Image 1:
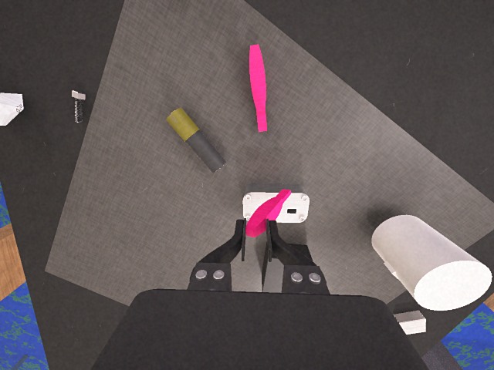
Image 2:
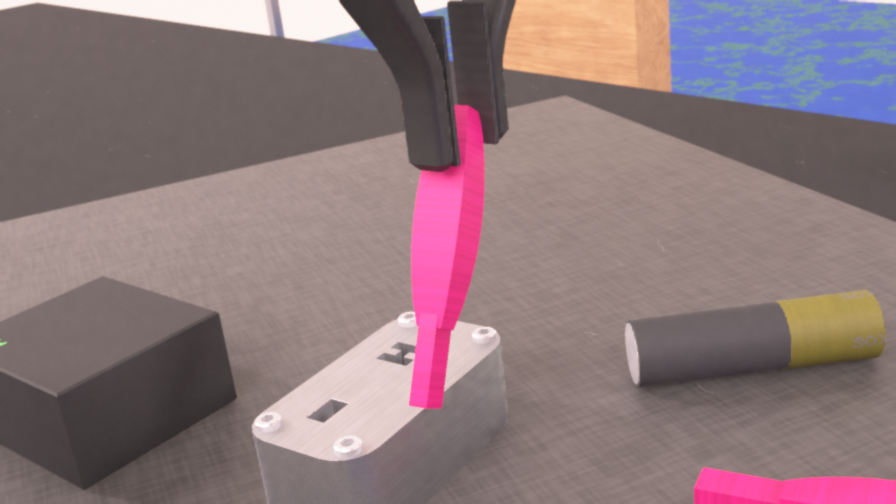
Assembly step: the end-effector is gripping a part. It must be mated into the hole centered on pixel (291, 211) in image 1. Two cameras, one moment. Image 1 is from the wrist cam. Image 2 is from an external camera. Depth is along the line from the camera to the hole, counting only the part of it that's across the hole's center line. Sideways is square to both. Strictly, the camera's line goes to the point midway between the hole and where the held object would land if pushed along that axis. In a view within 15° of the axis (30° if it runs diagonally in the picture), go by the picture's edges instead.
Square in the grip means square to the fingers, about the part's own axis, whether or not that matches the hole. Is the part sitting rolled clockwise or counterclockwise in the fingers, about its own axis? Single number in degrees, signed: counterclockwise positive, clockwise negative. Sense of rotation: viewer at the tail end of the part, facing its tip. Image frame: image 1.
11
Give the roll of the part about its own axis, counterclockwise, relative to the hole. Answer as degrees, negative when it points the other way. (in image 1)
9
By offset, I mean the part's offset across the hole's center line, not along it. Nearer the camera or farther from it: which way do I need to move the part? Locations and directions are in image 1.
Farther from it.
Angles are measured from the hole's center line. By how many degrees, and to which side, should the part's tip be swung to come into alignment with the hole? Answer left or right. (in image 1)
30 degrees, left
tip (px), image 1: (286, 191)
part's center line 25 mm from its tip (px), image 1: (275, 203)
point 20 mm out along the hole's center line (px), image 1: (295, 222)
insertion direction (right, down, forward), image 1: [0.04, -0.39, 0.92]
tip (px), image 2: (425, 407)
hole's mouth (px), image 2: (327, 410)
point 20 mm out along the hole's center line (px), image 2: (314, 333)
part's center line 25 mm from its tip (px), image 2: (438, 296)
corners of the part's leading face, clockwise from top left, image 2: (409, 405), (424, 405), (441, 408), (426, 408)
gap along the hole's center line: 3 mm
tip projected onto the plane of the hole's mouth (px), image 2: (426, 416)
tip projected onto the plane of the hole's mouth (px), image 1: (286, 190)
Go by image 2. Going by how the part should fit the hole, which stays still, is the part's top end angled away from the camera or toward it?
The top end is angled 26 degrees away from the camera.
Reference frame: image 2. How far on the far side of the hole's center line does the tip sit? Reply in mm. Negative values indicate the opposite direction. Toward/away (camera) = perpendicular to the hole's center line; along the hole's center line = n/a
-10
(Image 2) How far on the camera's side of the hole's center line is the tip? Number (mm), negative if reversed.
10
